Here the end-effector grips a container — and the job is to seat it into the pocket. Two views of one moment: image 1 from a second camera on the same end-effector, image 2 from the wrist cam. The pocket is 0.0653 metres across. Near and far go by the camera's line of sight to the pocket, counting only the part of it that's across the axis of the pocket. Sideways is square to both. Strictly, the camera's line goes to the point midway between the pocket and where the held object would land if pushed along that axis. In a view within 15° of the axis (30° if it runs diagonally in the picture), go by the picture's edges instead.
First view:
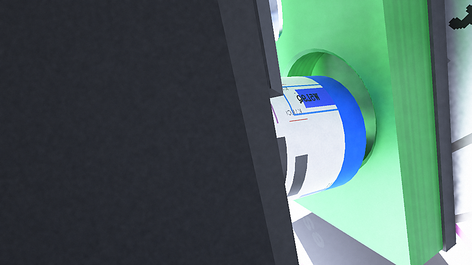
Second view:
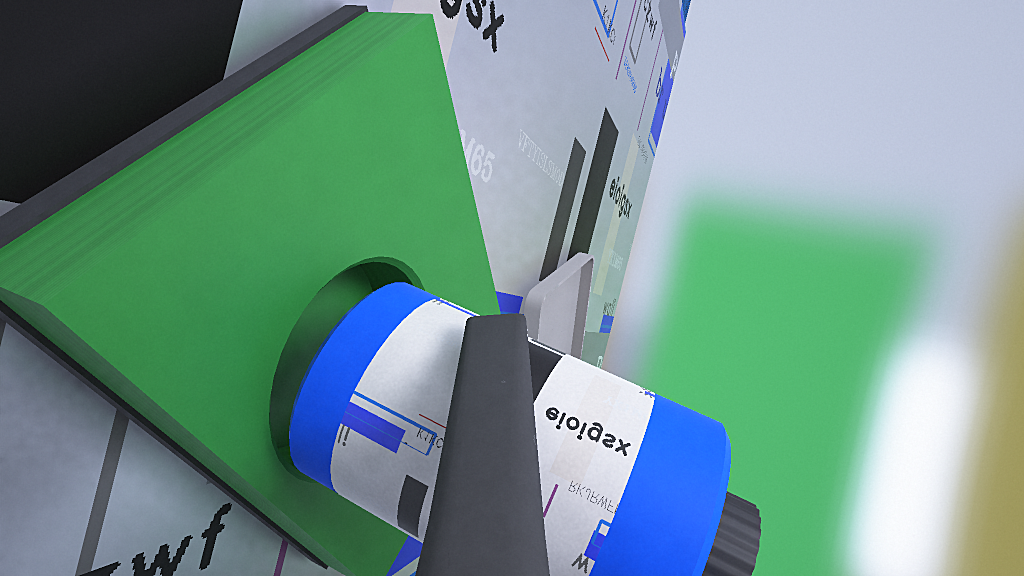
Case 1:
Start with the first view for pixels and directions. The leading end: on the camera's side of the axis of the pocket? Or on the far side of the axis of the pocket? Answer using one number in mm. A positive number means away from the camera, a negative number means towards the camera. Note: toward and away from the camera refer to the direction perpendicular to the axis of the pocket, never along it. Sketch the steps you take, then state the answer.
The first view: leading end at (319, 131), pocket at (317, 114)
The second view: leading end at (360, 374), pocket at (364, 368)
Let g be the gap along the axis, d the offset away from the first view's camera, and s the offset downward in the first view
s ≈ 8.9 mm
In the first view it looks 2.6 mm out along the axis: 0.78 g + 0.62 d - 0.03 s = 2.6
In the second view it looks 1.8 mm across the axis (down is positive): -1.0 d - 0.08 s = 1.8
Solving: g = 5.7 mm, d = -2.5 mm
Answer: -2.5
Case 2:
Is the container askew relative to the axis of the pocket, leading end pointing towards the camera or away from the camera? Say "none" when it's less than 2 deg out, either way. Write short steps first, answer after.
Leading end at (319, 131)
20 mm back along its center line: (288, 137)
If it were straight, that would be at (288, 144)
The difference has a component of 1.9 px towards the camera
At about 1.04 px/mm, that's 1.9 / 1.04 = 1.8 mm
Its tail end leans asin(1.8 / 20) = 5° that way, so its leading end points away from the camera
Answer: away
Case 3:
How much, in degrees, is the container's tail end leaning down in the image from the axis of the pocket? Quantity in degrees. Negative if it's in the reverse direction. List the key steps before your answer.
Leading end at (319, 131)
20 mm back along its center line: (288, 137)
If it were straight, that would be at (288, 144)
The difference has a component of 7.4 px up in the image
At about 2.04 px/mm, that's 7.4 / 2.04 = 3.6 mm
Its tail end leans asin(3.6 / 20) = 10° that way, so its leading end points down in the image
Answer: -10
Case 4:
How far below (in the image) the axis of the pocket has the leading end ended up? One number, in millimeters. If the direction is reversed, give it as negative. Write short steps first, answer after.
Leading end at (319, 131), pocket at (317, 114)
Gap along the axis ≈ 5.6 mm
Pushed straight in, it lands at (327, 128)
Its miss has a component of 16.6 px down in the image
Scale that way ≈ 1.87 px/mm
Offset = 16.6 / 1.87 = 8.9 mm
Answer: 8.9
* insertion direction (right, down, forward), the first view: [0.88, -0.33, 0.34]
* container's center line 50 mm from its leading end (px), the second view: (518, 454)
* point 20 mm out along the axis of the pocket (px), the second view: (419, 388)
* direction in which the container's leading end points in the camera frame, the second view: [-0.89, -0.38, 0.25]
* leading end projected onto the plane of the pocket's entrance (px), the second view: (344, 368)
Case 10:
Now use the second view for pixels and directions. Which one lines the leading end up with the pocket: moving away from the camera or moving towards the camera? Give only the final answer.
away
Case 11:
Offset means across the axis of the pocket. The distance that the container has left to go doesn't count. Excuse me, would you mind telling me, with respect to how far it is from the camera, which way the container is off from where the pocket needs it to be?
Too near the camera
